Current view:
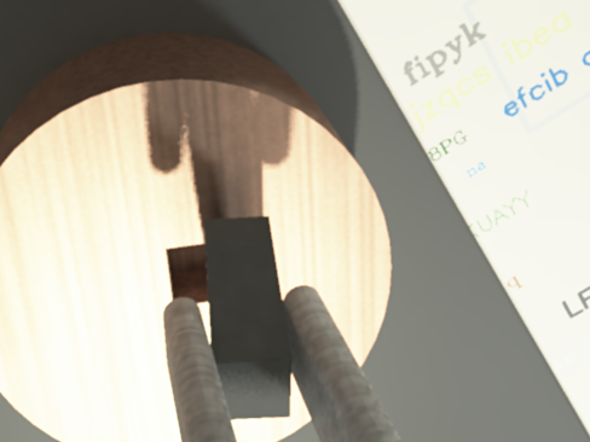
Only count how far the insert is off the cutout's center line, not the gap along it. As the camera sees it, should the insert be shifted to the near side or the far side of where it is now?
the far side

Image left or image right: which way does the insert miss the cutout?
Image right

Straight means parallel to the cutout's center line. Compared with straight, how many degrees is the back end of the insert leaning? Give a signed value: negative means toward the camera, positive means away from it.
+6°

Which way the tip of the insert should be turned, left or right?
It should be turned to the left.

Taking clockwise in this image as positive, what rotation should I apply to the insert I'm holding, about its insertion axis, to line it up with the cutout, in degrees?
-3°
